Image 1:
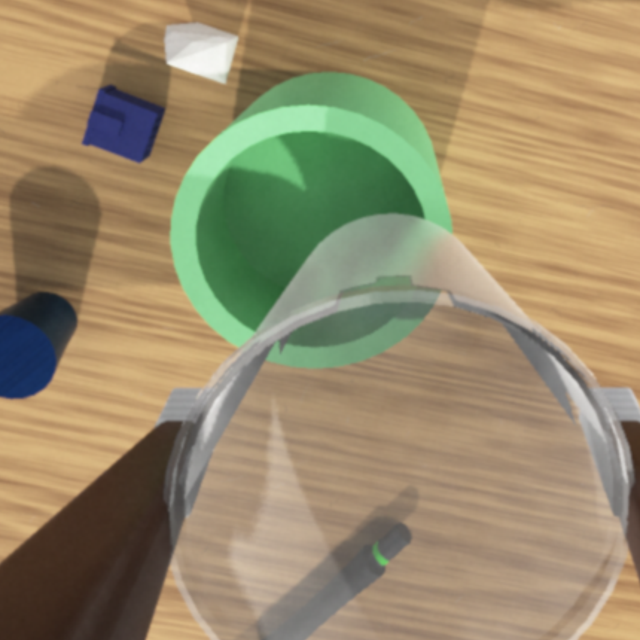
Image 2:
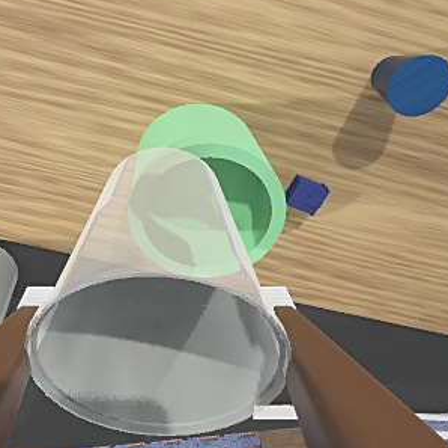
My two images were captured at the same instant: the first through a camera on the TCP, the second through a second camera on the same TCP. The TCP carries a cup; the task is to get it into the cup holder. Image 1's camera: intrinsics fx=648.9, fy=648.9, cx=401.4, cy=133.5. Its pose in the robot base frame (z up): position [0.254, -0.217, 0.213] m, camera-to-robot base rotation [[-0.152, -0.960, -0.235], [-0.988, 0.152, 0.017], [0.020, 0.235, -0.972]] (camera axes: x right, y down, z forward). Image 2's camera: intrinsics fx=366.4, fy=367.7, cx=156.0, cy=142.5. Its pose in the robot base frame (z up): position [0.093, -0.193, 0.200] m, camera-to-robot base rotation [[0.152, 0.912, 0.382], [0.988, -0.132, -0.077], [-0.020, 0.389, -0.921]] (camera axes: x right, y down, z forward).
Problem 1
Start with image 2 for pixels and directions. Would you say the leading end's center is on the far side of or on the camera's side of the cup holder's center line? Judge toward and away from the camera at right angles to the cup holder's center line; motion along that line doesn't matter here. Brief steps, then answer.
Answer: Image 2: leading end at (163, 197), cup holder at (206, 216)
Image 1: leading end at (390, 307), cup holder at (312, 243)
Let g be the gap along the axis, d the offset away from image 2's camera, and s the offset to the right in image 2
s ≈ -18.2 mm
In image 2 it looks -10.6 mm out along the axis: 0.57 g + 0.82 d + 0.08 s = -10.6
In image 1 it looks 10.2 mm out along the axis: 0.41 g - 0.84 d + 0.36 s = 10.2
Solving: g = 7.4 mm, d = -16.3 mm
Answer: Camera's side
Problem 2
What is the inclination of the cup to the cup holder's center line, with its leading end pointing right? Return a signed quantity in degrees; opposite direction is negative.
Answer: 2
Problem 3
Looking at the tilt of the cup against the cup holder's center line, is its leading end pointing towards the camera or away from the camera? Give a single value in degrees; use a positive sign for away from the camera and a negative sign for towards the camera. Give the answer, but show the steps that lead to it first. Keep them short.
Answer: Leading end at (163, 197)
50 mm back along its center line: (159, 295)
If it were straight, that would be at (162, 284)
The difference has a component of 11.0 px away from the camera
At about 2.54 px/mm, that's 11.0 / 2.54 = 4.3 mm
Its back end leans asin(4.3 / 50) = 5° that way, so its leading end points towards the camera
Answer: -5
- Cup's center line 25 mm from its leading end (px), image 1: (393, 355)
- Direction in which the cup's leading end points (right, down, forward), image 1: [-0.04, -0.15, 0.99]
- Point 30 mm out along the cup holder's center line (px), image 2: (214, 261)
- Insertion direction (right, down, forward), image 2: [0.02, -0.39, 0.92]
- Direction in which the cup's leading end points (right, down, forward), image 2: [0.04, -0.47, 0.88]
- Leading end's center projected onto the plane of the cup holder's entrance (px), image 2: (163, 188)
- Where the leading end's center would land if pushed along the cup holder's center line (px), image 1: (390, 293)
